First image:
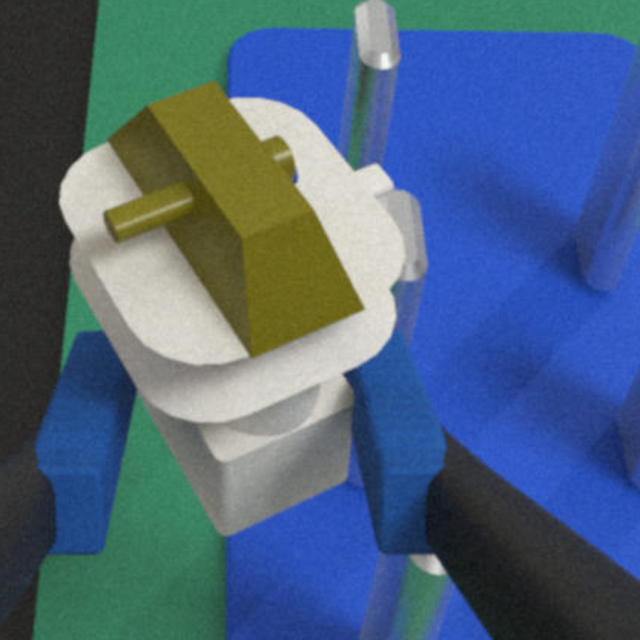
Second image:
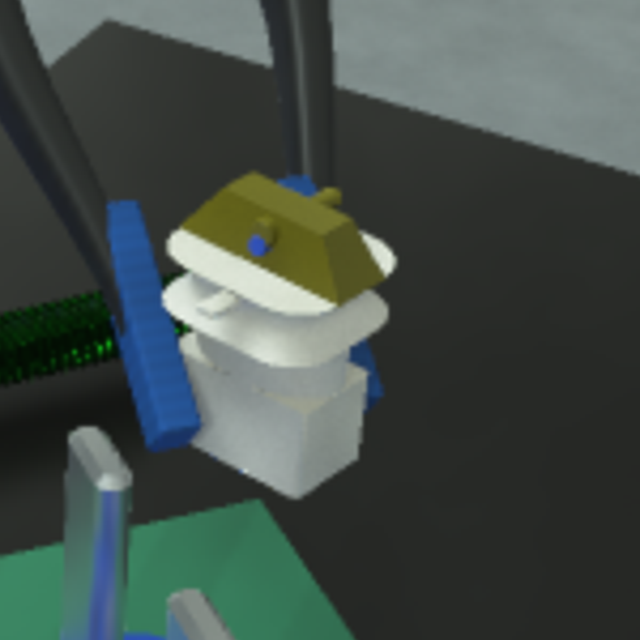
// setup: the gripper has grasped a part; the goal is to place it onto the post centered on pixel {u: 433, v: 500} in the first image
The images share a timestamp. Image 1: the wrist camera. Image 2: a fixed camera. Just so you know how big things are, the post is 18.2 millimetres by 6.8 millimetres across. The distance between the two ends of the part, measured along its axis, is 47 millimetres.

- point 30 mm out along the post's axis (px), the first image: (475, 355)
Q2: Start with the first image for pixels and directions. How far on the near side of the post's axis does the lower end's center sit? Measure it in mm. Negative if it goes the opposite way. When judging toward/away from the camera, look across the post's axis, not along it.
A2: -5
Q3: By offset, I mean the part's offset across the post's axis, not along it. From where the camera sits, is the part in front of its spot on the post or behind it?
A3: behind
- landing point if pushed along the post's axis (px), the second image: (260, 454)
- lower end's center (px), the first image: (231, 419)
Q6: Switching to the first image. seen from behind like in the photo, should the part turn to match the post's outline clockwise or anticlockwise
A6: clockwise
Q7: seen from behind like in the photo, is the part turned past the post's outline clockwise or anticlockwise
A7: anticlockwise
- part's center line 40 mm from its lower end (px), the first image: (228, 205)
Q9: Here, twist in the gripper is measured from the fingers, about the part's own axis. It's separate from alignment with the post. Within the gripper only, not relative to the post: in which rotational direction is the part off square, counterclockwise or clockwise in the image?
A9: Counterclockwise
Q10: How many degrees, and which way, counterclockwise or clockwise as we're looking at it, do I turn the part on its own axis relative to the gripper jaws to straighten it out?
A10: 27.7 degrees clockwise
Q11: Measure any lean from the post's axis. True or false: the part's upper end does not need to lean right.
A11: false
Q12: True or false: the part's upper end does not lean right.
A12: true
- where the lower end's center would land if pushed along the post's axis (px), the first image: (230, 430)
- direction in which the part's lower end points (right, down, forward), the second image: [-0.13, 0.89, 0.44]
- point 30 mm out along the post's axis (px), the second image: (107, 302)
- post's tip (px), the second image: (100, 450)
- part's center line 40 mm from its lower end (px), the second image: (283, 241)
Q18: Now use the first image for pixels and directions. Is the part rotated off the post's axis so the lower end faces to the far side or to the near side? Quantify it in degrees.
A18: far side, 1.1°
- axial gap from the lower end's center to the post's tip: 2 mm
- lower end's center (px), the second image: (261, 443)
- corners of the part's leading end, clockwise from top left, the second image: (161, 429), (228, 388), (360, 457), (295, 501)
